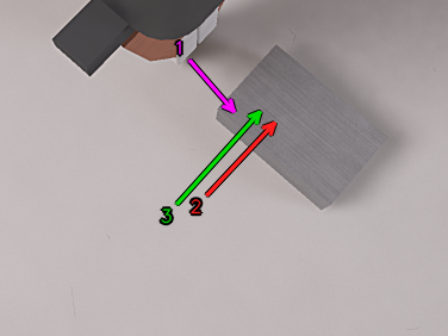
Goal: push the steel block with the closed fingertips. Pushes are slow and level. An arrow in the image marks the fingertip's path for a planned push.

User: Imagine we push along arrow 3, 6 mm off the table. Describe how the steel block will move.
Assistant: It slides, and turns clockwise by about 40° (seen from above).
